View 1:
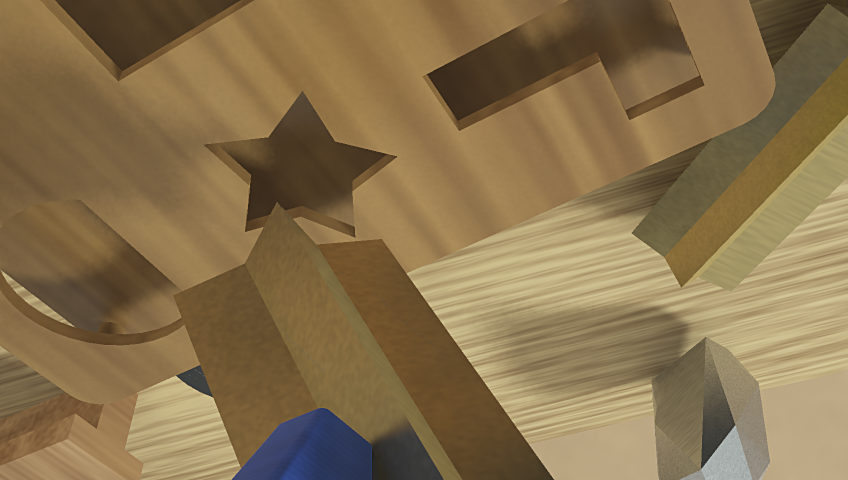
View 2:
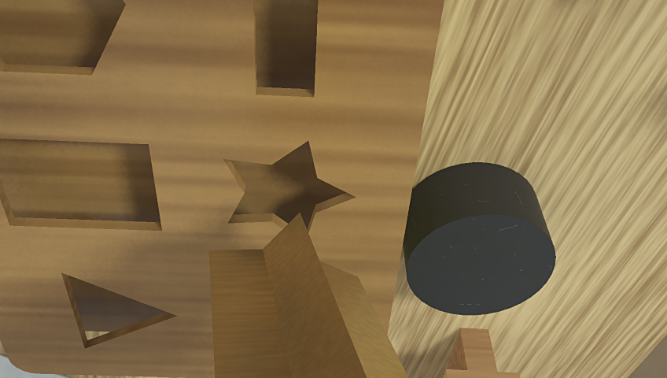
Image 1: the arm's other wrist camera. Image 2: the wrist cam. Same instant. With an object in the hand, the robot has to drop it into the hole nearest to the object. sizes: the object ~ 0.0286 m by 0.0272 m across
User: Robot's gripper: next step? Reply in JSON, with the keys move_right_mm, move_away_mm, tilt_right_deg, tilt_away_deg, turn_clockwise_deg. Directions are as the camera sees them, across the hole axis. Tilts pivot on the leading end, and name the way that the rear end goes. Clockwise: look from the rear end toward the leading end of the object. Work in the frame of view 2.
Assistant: {"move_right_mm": -0.3, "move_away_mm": -1.1, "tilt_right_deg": -8, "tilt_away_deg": 23, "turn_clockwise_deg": 3}
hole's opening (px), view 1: x=301, y=175
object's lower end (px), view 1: x=284, y=292
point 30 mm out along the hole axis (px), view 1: x=286, y=318
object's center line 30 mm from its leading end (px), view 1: x=374, y=458
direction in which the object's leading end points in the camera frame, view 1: [-0.44, -0.57, 0.69]
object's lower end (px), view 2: x=279, y=286
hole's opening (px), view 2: x=284, y=194
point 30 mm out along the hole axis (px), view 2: x=276, y=305
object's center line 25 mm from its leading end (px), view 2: x=298, y=360
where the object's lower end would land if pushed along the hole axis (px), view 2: x=285, y=198
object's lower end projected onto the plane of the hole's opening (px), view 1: x=296, y=179
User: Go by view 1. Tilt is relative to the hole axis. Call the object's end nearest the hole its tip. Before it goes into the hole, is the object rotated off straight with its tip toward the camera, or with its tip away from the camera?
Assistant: It's rotated with its tip away from the camera.
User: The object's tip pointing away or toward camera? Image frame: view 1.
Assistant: away
